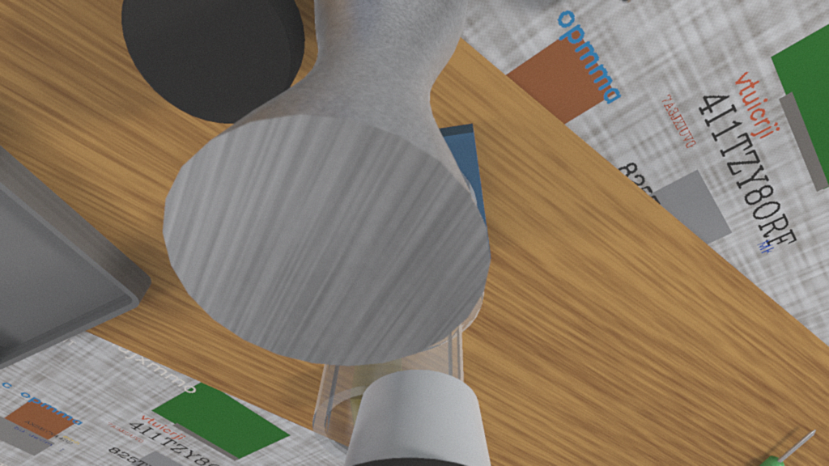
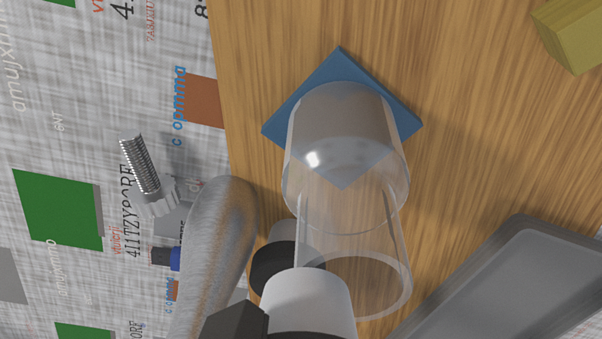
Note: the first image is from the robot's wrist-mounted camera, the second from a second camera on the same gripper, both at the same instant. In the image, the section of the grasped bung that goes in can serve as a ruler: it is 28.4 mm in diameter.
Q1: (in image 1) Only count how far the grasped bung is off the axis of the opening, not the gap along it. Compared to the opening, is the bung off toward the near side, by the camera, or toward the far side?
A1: Toward the near side, 11.6 mm.
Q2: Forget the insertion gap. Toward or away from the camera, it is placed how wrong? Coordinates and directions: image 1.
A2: Too much toward the camera
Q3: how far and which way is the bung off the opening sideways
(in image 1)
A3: 6.3 mm right
